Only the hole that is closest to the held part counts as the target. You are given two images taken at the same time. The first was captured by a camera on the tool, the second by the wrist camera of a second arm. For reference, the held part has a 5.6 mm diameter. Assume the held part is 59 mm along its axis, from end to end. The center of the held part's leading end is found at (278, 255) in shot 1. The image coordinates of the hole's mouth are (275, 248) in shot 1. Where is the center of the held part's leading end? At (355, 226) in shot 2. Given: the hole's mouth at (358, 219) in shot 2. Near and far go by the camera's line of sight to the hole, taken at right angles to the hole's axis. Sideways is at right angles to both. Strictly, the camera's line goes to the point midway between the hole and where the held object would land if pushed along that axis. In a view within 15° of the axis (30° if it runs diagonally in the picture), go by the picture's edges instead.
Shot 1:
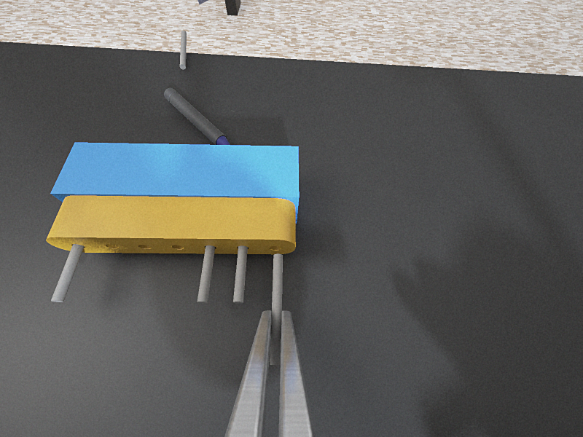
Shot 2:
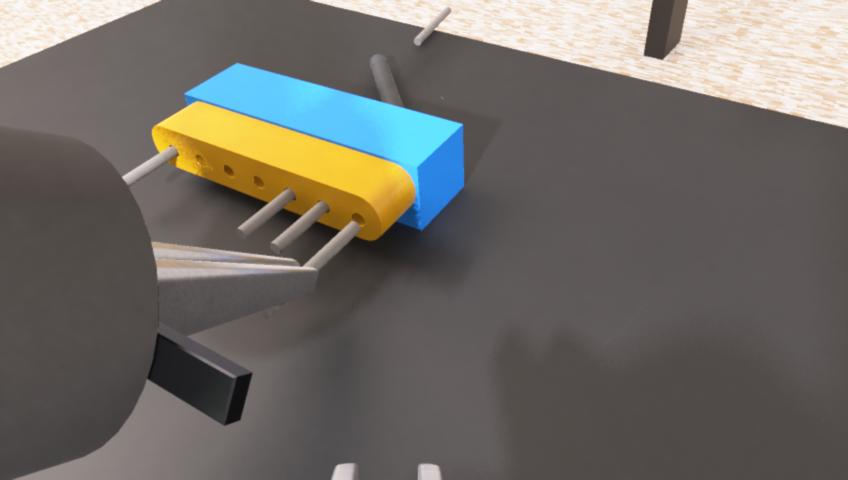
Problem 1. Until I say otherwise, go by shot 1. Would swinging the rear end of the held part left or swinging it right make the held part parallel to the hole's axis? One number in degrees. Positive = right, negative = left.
0.0
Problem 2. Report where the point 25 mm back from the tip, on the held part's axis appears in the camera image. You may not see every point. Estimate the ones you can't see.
(277, 297)
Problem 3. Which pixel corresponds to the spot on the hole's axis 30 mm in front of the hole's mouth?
(273, 298)
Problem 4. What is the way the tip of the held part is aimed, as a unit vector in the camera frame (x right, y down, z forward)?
[0.00, -0.89, 0.46]
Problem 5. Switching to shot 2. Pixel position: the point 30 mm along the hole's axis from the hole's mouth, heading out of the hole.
(315, 260)
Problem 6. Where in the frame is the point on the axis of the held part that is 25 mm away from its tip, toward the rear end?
(319, 260)
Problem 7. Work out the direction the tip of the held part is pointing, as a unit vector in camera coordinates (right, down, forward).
[0.53, -0.57, 0.62]
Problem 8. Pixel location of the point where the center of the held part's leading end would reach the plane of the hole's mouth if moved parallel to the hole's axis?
(361, 220)
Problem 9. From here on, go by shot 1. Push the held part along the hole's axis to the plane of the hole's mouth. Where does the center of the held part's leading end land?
(278, 248)
